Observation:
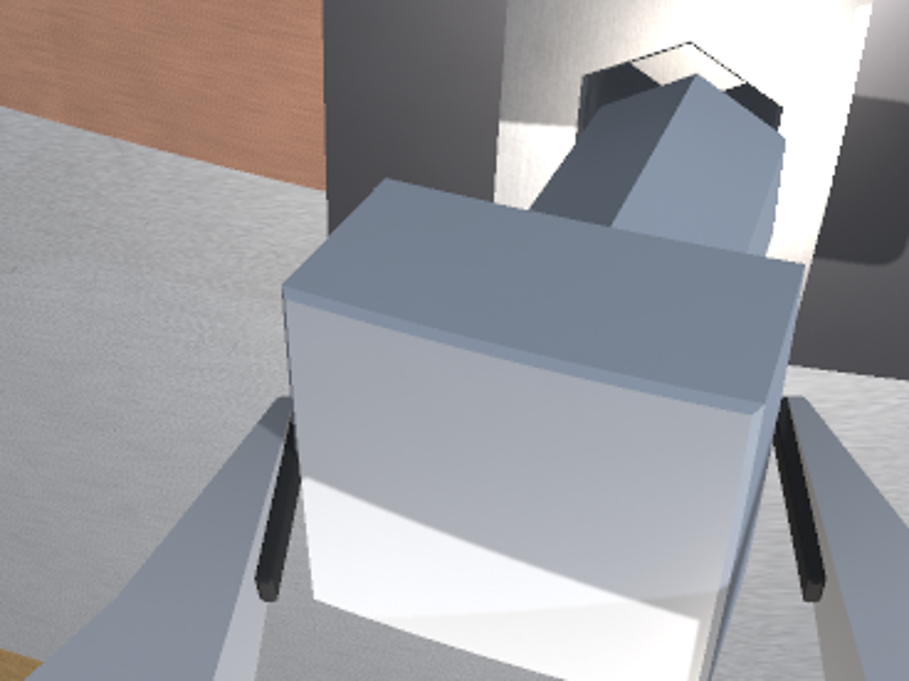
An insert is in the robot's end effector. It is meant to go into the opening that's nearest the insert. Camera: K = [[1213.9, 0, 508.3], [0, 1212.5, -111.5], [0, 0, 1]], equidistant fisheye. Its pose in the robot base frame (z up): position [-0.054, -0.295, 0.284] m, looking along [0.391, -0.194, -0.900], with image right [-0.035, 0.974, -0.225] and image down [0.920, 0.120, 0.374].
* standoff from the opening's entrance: 5 mm
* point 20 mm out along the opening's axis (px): (662, 204)
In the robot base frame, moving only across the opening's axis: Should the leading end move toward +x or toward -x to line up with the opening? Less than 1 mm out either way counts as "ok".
-x
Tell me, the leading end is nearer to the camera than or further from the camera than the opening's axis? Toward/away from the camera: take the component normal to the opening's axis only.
further
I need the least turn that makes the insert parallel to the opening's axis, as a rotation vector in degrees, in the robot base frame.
[-8, 6, 0]
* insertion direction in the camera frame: [0.23, -0.37, 0.90]
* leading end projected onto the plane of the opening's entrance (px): (692, 151)
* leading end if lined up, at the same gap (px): (671, 156)
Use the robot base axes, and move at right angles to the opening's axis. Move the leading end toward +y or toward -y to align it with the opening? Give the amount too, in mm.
-y, 3 mm
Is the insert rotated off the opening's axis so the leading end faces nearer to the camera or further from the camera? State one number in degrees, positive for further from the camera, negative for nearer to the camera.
6
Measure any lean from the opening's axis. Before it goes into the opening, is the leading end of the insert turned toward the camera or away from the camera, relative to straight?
away
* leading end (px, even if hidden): (689, 167)
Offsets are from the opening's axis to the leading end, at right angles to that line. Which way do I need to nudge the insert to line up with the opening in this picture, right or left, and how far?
Left, 3 mm
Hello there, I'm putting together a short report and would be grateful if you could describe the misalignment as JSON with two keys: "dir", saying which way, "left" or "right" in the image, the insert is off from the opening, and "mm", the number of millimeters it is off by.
{"dir": "right", "mm": 3}
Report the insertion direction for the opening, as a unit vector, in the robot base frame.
[0.00, 0.00, -1.00]
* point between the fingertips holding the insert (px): (541, 413)
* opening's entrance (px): (675, 140)
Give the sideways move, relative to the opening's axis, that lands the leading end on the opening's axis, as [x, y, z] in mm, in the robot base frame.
[-1.9, -3.4, 0.0]
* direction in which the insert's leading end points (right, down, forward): [0.35, -0.26, 0.90]
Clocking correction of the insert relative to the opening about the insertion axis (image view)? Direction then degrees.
CW 4 deg
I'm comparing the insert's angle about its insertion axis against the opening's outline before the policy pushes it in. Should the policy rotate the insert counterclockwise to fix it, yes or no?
No.
